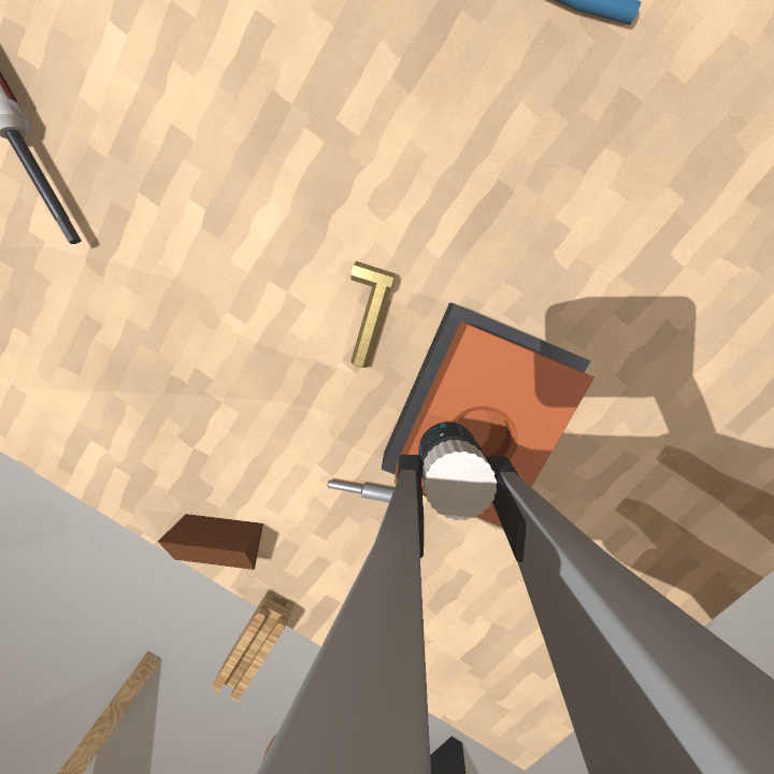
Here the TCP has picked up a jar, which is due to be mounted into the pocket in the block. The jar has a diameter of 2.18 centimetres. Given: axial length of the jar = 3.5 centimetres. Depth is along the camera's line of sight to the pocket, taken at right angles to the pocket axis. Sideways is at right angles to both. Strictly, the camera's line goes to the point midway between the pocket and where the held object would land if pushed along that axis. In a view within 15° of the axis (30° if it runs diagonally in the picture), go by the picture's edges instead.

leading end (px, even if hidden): [446, 448]
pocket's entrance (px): [481, 440]
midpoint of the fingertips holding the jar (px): [452, 469]
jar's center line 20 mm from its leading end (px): [453, 467]
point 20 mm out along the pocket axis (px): [492, 464]
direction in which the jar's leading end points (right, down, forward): [0.06, -0.14, 0.99]
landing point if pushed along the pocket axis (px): [446, 447]
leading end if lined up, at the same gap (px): [481, 441]
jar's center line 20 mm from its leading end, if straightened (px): [452, 473]
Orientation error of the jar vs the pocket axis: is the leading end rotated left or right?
left
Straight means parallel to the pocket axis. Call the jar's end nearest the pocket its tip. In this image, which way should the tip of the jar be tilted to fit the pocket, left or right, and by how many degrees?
Right, 2.6 degrees
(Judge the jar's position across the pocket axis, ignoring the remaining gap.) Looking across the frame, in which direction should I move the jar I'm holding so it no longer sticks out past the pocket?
To the right.
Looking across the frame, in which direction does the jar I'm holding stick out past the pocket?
To the left.
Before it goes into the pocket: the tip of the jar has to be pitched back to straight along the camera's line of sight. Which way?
Toward the lens
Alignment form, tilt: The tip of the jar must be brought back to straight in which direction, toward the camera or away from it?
The tip must be brought back 5.8° toward the camera.
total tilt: 6.4°
